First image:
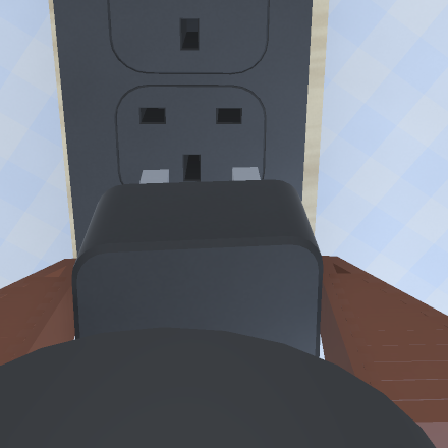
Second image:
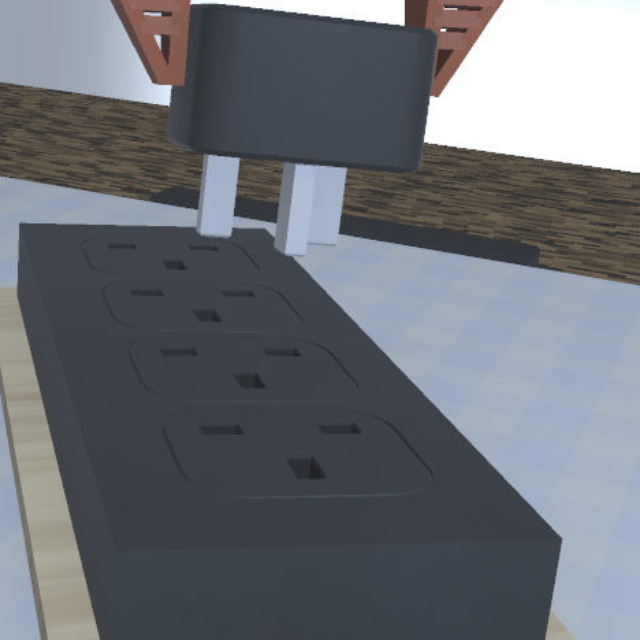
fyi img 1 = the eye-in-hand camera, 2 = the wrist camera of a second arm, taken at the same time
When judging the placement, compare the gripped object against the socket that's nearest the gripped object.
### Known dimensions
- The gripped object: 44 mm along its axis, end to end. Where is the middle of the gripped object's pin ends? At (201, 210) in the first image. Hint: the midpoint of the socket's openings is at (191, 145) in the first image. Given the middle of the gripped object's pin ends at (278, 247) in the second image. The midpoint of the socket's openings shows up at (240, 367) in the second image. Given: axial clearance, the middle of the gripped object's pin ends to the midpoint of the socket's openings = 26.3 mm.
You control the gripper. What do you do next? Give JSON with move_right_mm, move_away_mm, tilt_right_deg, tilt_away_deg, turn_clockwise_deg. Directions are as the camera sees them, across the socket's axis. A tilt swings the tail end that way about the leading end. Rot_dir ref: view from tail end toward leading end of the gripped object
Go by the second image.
{"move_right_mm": -5.4, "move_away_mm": 3.4, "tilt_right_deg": -2, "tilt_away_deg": -7, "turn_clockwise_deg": 0}
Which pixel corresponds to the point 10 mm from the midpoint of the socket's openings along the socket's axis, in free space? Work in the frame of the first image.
(188, 162)
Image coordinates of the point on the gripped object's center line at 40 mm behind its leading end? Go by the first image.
(200, 311)
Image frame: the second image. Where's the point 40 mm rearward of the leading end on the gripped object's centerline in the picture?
(304, 36)
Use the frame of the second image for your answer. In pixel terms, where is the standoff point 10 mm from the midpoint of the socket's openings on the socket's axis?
(244, 320)
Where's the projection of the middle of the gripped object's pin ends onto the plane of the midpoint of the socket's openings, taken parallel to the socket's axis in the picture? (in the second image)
(267, 375)
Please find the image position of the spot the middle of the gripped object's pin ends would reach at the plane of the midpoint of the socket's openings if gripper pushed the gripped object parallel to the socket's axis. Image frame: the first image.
(206, 159)
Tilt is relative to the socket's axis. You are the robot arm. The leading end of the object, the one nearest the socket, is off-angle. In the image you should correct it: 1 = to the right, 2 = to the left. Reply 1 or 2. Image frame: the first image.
1
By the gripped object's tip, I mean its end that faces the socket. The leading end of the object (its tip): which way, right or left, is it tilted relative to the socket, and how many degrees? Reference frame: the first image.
Left, 3°
